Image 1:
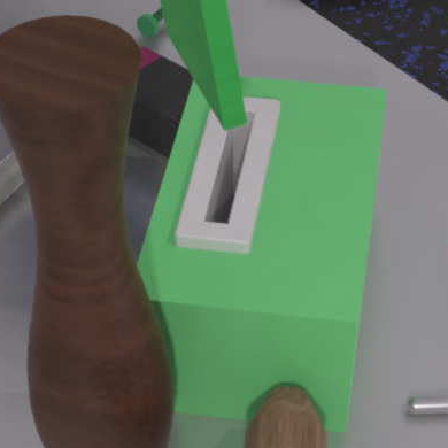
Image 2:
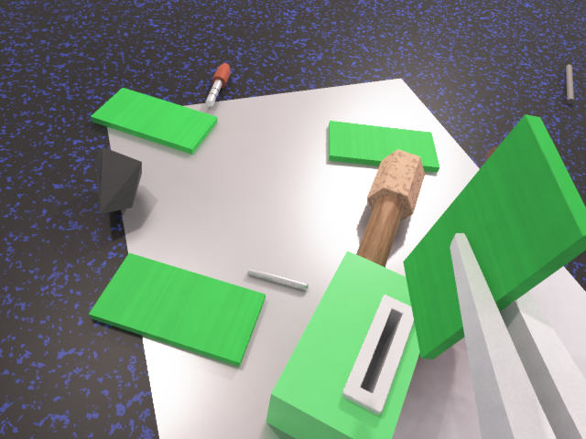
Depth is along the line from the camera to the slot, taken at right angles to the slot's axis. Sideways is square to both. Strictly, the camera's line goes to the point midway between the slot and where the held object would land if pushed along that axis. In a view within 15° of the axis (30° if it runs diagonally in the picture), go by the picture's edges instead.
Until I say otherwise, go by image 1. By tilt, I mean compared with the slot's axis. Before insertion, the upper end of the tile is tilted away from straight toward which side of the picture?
Left

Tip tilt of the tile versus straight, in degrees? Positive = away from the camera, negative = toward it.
-2°

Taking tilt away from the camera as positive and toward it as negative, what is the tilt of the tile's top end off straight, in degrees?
+2°

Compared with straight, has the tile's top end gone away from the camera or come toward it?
Away

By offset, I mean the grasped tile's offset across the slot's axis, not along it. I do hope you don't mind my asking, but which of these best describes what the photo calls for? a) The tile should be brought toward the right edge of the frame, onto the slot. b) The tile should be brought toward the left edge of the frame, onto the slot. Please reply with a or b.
a

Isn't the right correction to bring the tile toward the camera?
No

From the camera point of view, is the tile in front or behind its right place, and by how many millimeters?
In front, 5.9 mm

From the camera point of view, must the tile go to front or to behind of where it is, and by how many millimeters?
To behind, 5.9 mm

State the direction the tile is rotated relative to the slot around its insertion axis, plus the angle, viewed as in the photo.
counterclockwise, 28°

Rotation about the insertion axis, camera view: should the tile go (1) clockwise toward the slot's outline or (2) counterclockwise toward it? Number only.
1

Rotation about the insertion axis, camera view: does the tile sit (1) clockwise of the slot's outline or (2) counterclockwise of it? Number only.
2
